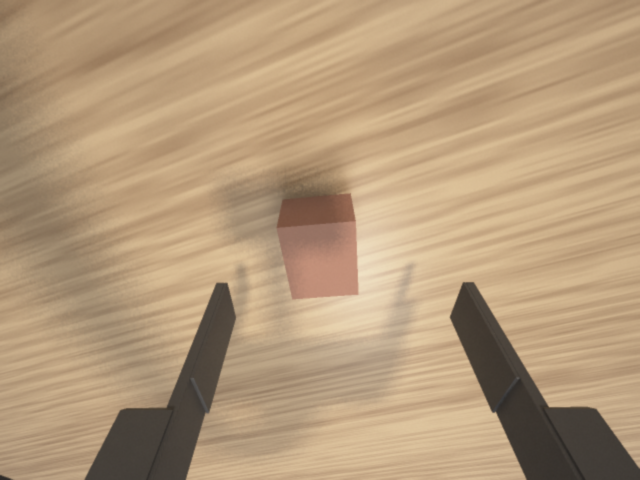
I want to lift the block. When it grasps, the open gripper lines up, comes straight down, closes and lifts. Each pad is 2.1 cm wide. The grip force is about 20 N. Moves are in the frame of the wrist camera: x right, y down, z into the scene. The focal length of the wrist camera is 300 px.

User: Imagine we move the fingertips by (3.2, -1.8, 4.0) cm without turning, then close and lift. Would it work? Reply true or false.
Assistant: false
